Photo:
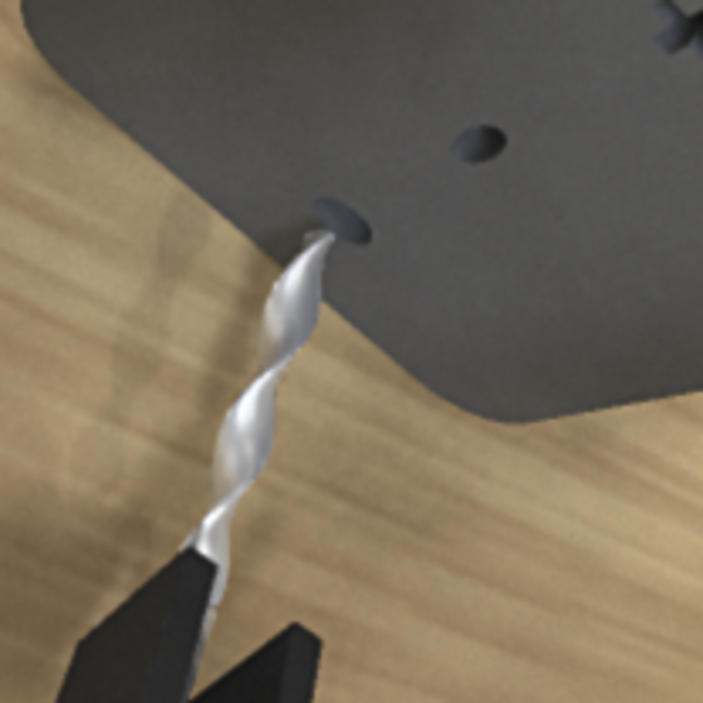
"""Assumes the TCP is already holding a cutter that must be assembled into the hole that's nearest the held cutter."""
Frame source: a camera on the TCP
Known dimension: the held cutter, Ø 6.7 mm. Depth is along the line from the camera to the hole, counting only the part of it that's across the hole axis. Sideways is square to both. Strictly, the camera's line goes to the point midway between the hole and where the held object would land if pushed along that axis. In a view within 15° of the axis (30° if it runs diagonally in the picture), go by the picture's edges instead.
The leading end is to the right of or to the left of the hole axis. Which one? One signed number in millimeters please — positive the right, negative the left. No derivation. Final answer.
-1.2
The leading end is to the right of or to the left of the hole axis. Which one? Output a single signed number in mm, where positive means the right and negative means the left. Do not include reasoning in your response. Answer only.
-1.2
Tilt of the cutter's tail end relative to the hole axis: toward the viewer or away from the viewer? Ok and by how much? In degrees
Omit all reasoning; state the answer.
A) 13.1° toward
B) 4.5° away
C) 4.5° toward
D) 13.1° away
B
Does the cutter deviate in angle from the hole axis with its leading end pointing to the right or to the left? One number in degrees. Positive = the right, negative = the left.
-14.1
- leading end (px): (319, 237)
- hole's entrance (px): (342, 221)
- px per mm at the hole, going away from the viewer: 3.7
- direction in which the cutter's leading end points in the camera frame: [0.28, -0.91, 0.31]
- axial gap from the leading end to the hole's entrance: 3.6 mm
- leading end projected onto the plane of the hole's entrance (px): (334, 216)
